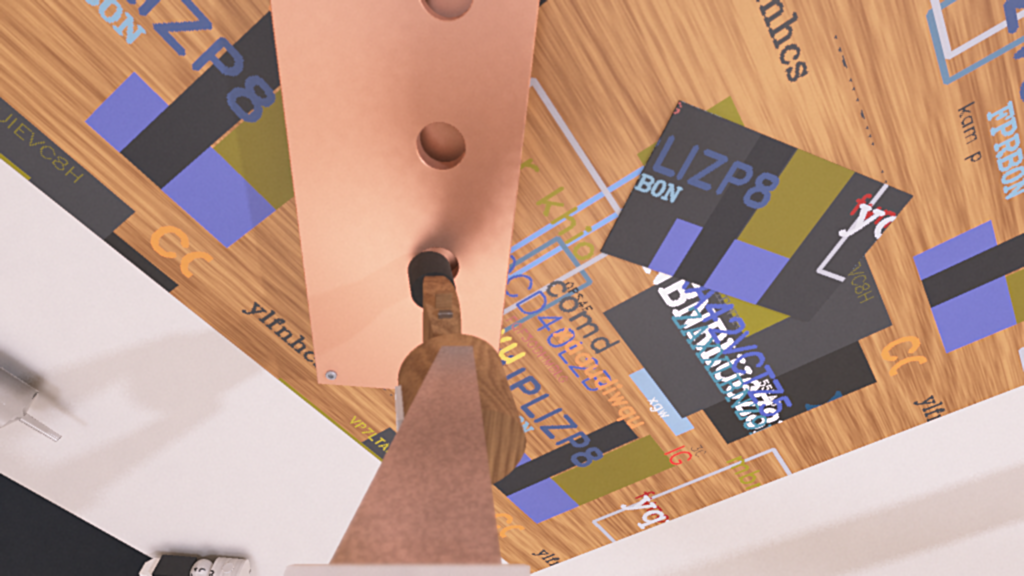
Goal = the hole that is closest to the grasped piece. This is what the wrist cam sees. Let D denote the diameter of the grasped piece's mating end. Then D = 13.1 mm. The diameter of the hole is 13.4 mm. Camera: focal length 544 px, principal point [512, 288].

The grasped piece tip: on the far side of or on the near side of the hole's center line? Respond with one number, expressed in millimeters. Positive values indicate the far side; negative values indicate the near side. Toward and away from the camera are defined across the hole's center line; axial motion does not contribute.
0
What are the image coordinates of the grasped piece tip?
[428, 268]
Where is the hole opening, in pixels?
[437, 266]
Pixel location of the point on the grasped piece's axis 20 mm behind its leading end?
[436, 305]
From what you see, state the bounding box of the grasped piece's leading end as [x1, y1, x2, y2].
[408, 251, 448, 285]
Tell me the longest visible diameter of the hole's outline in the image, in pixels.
43
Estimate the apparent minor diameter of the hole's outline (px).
36
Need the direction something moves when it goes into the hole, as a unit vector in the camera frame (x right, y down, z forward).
[0.00, -0.54, 0.84]
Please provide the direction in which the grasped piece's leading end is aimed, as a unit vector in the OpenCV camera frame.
[-0.23, -0.54, 0.81]
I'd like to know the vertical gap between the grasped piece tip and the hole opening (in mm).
3
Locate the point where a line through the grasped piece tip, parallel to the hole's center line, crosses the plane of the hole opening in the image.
[430, 263]
